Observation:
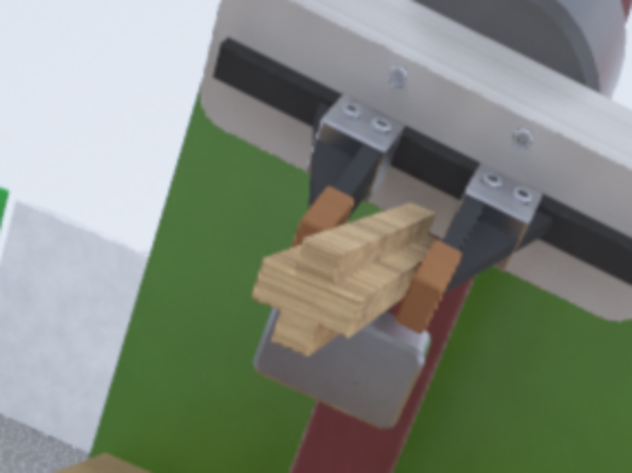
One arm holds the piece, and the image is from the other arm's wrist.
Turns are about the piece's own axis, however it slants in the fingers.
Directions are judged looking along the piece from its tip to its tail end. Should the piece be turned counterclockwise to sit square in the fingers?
No

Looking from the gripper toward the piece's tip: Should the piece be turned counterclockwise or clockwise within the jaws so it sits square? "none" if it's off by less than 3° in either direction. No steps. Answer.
Counterclockwise
